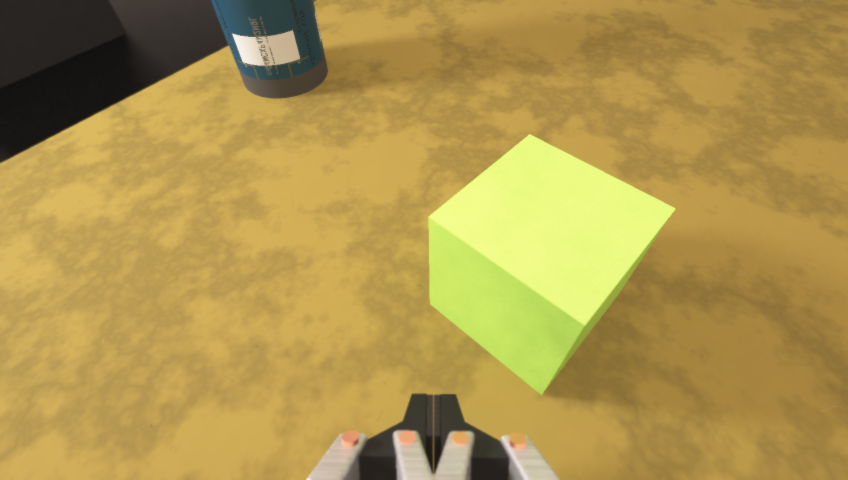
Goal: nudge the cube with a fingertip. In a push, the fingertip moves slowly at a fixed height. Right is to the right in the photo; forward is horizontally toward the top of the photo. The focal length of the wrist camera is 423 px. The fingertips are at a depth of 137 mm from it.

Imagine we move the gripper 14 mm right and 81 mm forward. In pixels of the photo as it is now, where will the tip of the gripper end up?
[463, 220]

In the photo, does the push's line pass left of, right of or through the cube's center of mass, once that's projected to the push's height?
Left of it

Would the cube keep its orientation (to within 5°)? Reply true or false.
false

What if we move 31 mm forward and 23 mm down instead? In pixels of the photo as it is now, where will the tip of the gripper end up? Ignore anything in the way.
[432, 349]

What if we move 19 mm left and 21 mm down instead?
[381, 429]
